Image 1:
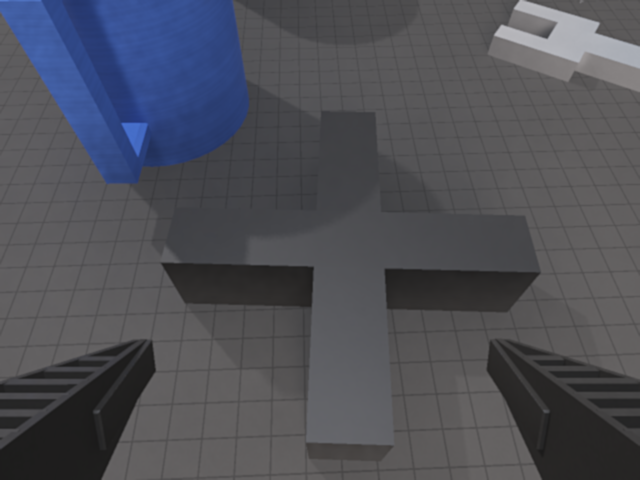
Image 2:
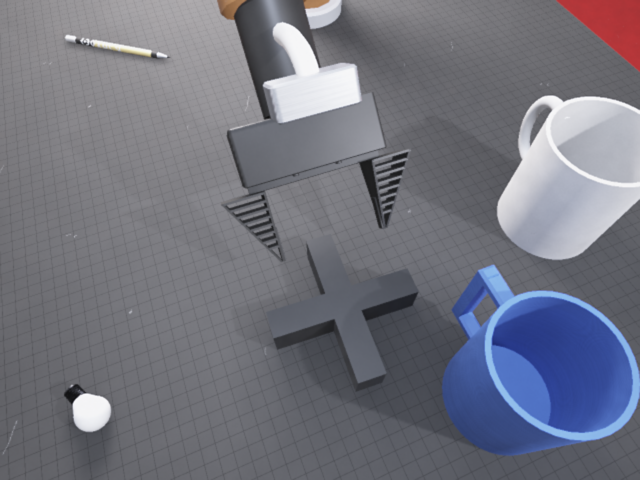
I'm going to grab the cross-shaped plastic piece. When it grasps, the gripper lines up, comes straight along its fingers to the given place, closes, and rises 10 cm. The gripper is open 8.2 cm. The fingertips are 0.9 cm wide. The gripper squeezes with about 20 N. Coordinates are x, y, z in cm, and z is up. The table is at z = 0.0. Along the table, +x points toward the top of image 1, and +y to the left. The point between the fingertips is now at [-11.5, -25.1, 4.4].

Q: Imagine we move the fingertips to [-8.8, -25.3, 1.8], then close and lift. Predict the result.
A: It's held firmly, and lifts cleanly.
